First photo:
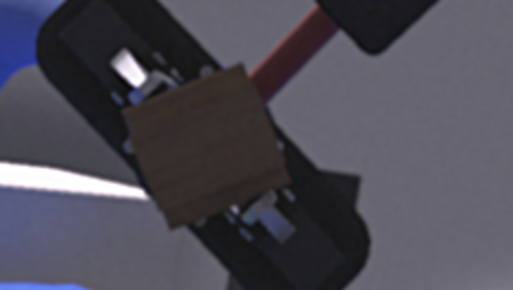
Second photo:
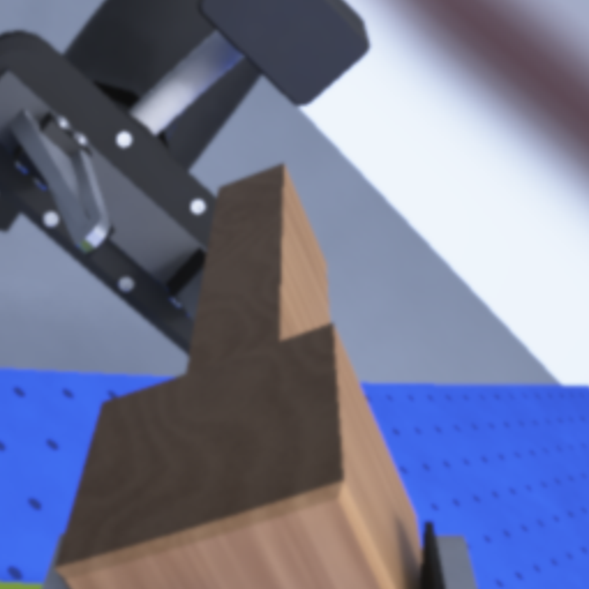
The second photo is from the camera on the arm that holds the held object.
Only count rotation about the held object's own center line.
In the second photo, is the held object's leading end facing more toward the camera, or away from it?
away

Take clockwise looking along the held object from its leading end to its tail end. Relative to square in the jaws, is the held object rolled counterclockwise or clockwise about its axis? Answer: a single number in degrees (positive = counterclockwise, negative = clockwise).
-22
